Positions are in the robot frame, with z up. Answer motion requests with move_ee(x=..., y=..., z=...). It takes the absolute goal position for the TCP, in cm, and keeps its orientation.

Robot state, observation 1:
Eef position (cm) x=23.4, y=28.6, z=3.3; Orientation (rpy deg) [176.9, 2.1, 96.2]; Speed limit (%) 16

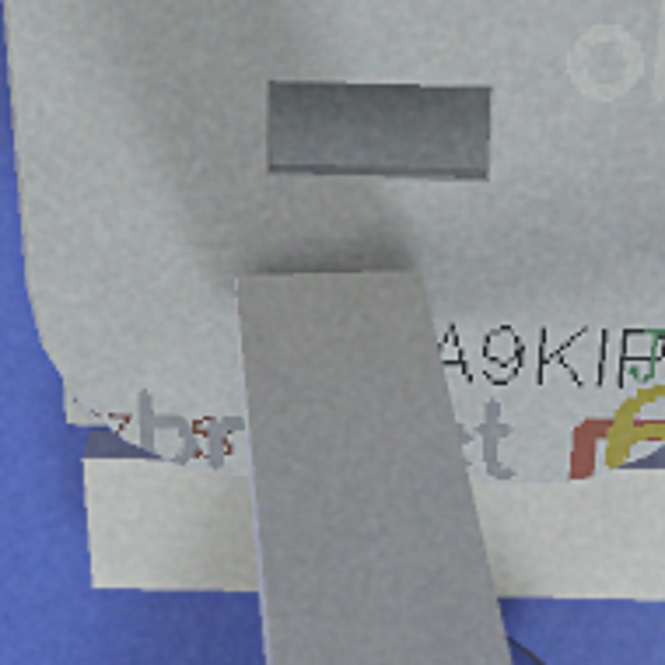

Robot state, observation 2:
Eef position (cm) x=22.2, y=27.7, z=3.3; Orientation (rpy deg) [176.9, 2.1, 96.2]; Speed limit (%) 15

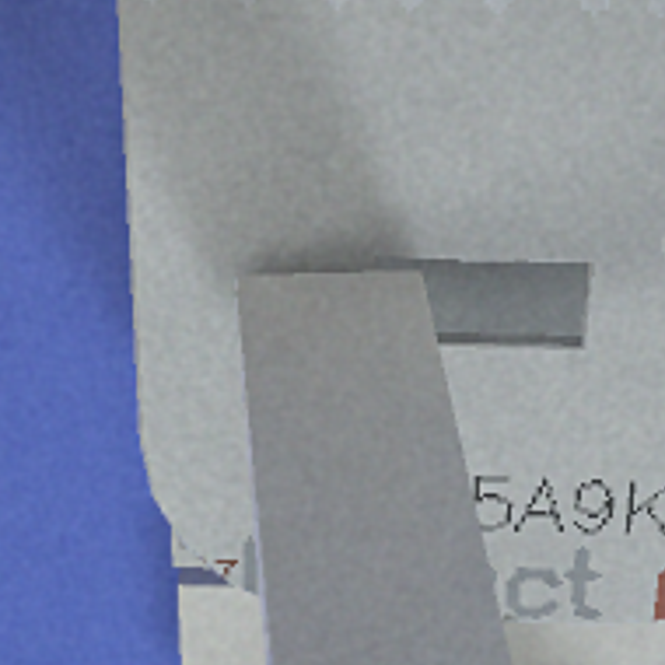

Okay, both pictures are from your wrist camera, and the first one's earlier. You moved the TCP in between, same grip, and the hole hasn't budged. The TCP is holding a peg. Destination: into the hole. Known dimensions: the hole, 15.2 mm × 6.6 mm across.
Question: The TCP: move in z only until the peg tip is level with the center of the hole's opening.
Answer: move_ee(x=22.2, y=27.7, z=3.2)

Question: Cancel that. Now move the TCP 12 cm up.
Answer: move_ee(x=22.2, y=27.7, z=15.3)
